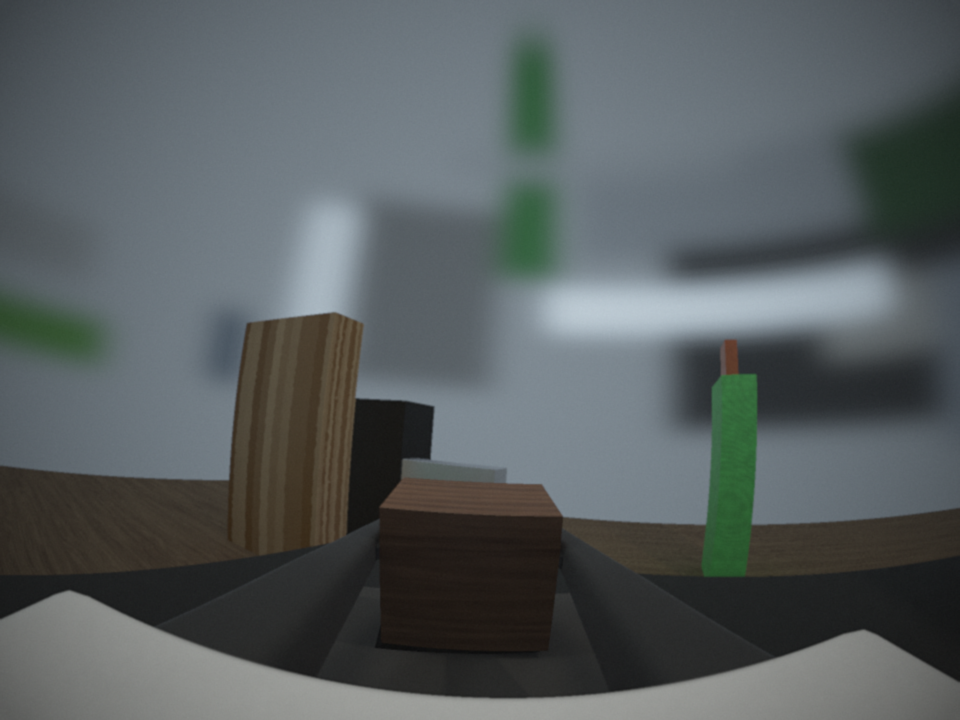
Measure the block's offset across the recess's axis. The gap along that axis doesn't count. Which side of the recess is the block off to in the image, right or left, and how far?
Right, 4.1 mm
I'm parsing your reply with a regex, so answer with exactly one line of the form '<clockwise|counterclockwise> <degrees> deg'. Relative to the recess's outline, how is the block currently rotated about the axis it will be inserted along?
clockwise 6 deg
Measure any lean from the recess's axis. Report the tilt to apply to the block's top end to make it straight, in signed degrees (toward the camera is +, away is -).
-7°
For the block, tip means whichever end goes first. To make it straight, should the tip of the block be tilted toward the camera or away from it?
The tip should be tilted 7° toward the camera.
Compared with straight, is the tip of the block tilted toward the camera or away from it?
The tip is tilted 7° away from the camera.
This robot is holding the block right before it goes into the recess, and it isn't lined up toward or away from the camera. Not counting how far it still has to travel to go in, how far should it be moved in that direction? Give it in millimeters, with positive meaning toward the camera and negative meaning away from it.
-2.3 mm
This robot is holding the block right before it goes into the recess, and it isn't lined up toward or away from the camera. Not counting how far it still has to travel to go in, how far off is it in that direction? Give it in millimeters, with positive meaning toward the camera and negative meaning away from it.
+2.3 mm
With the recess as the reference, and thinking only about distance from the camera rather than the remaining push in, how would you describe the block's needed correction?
Further from the camera
